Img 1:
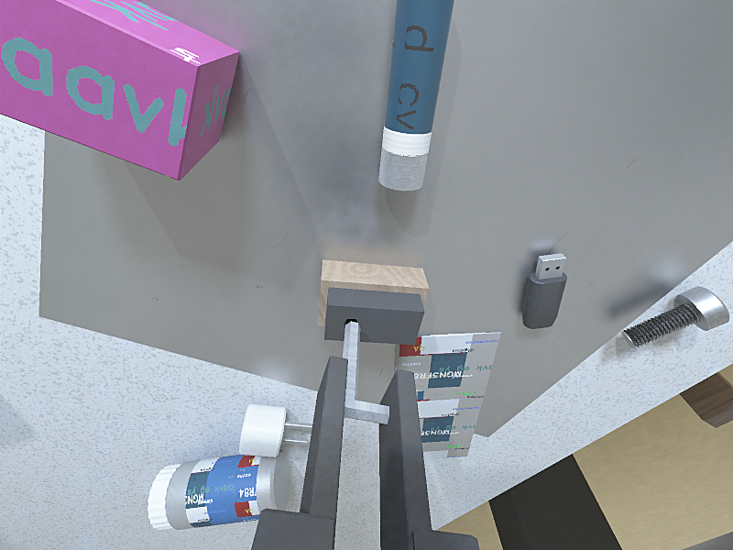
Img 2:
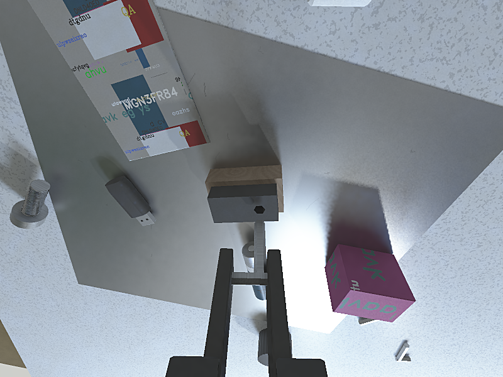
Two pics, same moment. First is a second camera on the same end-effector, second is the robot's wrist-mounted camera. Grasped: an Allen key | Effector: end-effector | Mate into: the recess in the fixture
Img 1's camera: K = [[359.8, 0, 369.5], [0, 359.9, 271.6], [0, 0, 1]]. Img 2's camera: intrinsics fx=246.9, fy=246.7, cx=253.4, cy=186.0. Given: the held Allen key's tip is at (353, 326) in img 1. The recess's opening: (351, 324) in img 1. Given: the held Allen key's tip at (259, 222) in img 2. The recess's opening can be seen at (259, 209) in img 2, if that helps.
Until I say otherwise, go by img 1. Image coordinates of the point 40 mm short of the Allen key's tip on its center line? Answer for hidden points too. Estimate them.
(347, 406)
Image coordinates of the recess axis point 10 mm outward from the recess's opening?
(351, 340)
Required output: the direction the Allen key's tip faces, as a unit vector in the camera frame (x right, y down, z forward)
[0.01, -0.57, 0.82]
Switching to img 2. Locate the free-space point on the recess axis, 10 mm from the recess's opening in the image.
(258, 220)
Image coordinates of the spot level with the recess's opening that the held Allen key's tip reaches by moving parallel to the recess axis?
(260, 215)
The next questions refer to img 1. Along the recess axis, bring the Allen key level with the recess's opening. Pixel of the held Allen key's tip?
(352, 316)
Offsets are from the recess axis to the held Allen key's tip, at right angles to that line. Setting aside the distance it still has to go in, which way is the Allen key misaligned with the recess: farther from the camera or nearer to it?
Nearer
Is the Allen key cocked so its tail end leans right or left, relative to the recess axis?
left
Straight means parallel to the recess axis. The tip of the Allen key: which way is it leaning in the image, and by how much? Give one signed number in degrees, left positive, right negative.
-4°
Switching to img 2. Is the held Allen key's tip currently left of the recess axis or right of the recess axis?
right
